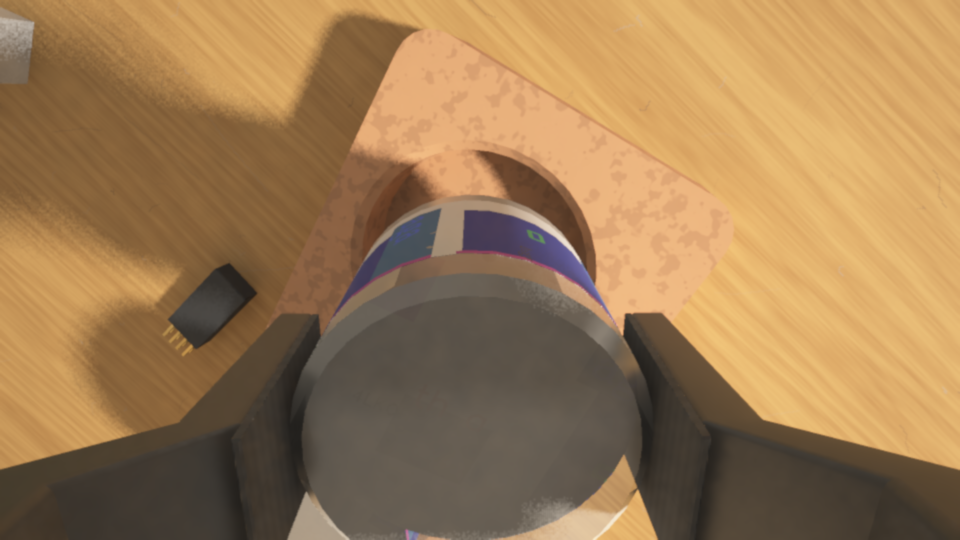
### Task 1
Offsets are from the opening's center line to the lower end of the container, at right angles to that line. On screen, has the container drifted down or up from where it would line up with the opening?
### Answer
Down
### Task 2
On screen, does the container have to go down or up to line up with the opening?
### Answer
Up
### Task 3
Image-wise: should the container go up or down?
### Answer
Up
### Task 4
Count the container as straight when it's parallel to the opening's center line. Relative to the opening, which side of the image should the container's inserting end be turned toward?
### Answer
Right
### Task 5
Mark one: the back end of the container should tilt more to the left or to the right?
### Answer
left
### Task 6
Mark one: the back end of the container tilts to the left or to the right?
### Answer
right
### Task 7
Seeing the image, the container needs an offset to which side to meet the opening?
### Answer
The left
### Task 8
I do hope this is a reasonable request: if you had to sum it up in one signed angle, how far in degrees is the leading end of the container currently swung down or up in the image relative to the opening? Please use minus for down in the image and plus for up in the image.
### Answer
+3°
